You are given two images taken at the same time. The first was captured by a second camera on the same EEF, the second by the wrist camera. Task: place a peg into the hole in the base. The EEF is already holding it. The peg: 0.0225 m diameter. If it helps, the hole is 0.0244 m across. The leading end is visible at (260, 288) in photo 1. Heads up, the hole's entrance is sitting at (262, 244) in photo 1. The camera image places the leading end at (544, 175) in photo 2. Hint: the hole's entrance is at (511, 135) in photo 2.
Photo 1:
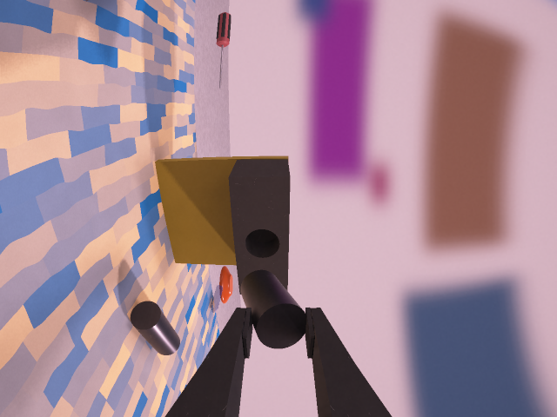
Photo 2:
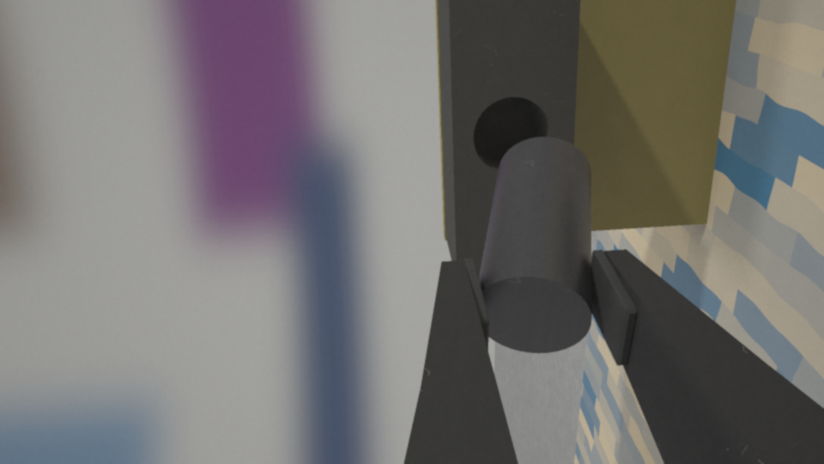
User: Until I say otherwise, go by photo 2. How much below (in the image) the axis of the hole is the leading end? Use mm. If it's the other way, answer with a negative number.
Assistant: 0

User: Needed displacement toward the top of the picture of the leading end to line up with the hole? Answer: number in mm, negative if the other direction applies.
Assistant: 0

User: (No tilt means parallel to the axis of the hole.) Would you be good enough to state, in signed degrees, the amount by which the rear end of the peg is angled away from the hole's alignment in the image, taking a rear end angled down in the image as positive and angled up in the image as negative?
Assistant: +21.0°

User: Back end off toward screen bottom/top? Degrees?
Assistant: Toward screen bottom, 21.0°

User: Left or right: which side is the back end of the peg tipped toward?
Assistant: Left
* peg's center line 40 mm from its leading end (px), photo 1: (279, 320)
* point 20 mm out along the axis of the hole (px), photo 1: (260, 261)
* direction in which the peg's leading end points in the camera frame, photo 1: [-0.27, -0.09, 0.96]
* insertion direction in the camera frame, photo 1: [0.00, -0.45, 0.89]
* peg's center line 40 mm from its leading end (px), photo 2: (533, 295)
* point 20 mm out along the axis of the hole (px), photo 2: (525, 151)
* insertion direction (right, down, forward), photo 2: [-0.04, -0.36, 0.93]
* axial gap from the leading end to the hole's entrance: 45 mm
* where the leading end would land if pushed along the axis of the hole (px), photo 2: (509, 135)
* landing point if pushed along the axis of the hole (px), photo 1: (263, 244)

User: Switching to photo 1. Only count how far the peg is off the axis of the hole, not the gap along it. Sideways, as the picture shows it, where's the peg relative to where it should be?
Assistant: Too far right

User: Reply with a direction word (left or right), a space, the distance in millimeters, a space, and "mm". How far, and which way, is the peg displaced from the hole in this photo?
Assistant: right 1 mm
